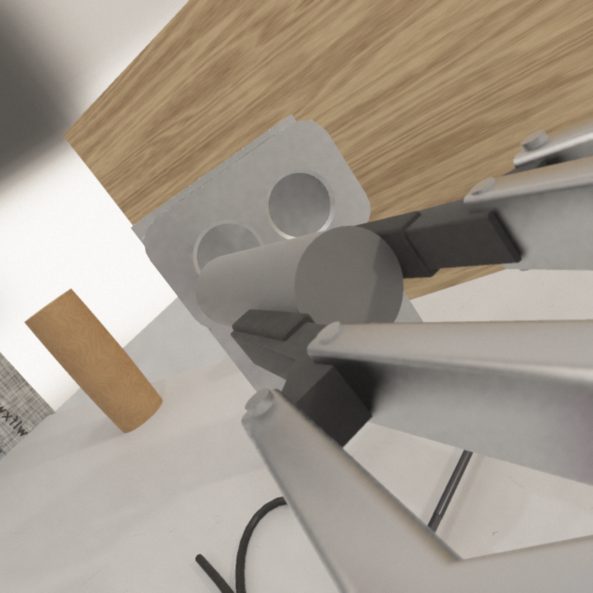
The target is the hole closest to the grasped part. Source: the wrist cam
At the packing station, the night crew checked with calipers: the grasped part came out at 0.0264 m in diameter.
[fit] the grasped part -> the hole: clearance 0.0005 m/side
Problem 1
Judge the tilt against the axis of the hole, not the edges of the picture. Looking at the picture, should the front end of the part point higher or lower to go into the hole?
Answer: higher

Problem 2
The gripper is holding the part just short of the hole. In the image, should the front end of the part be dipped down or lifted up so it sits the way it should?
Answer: up

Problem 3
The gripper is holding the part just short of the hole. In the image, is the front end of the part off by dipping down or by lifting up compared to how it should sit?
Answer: down

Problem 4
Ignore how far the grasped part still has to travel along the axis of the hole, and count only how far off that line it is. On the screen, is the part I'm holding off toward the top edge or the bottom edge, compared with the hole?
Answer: bottom

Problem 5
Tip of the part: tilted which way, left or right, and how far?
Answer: 10° to the left

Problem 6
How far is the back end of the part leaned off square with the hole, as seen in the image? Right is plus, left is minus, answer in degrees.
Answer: 10°

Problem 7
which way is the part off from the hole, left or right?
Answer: left

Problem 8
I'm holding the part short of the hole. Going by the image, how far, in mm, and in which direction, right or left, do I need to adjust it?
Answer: 3 mm, right
